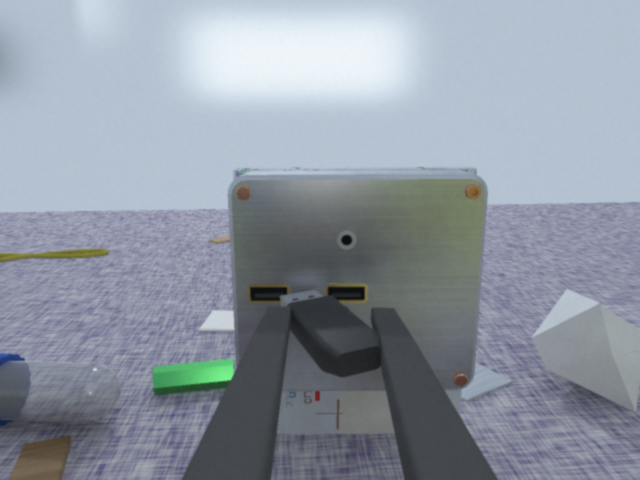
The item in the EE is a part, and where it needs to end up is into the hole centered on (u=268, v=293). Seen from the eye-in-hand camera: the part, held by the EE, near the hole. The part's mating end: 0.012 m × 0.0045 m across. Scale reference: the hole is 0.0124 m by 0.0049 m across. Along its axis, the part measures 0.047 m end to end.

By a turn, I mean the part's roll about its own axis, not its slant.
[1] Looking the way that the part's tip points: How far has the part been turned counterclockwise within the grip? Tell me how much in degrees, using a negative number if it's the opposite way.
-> 4
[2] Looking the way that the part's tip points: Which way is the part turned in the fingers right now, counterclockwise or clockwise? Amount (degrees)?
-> counterclockwise, 4°
